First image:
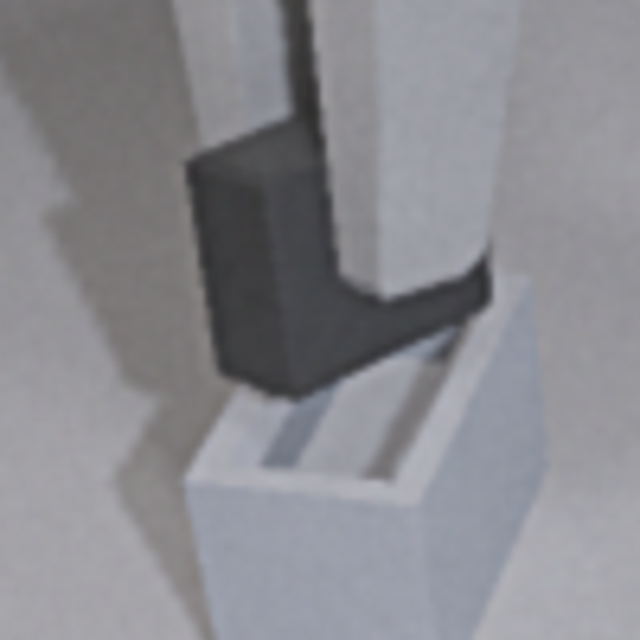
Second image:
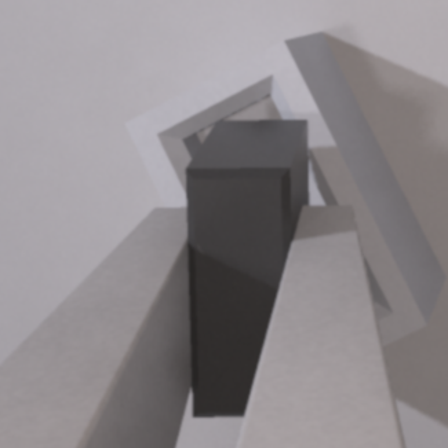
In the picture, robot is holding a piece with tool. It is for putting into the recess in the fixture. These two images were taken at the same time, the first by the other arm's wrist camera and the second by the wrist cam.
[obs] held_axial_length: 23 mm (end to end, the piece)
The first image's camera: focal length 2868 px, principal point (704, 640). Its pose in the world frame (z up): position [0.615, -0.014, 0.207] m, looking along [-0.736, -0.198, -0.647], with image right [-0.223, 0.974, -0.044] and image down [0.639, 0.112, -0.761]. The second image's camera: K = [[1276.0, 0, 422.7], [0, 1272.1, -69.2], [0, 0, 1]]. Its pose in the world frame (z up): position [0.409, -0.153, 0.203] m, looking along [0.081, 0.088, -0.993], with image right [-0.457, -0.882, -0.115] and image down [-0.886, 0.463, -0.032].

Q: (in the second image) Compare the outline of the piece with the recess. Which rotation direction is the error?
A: Clockwise
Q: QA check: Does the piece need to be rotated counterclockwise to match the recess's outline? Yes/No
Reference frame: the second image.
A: Yes
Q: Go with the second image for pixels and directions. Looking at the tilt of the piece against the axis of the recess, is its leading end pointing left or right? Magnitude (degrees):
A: 7° left
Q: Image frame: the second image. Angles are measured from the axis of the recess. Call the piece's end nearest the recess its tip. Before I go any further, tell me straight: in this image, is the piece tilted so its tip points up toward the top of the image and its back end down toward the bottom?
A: Yes
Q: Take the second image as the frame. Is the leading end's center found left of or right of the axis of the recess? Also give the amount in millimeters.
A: 0.1 mm left
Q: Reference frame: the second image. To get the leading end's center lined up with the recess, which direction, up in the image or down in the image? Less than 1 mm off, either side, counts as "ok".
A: ok
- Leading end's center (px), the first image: (359, 345)
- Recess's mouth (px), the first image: (364, 373)
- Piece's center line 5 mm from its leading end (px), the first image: (353, 298)
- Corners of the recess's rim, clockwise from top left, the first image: (348, 287), (468, 298), (381, 467), (252, 454)
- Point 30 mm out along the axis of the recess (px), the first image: (325, 105)
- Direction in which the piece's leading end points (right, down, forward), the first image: [0.06, 0.86, 0.51]
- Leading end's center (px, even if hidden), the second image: (265, 226)
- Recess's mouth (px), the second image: (273, 222)
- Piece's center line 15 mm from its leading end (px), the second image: (249, 269)
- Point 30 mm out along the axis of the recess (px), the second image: (204, 280)
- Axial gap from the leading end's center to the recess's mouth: 3.5 mm
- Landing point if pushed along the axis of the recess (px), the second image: (272, 220)
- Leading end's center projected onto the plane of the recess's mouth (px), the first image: (363, 375)
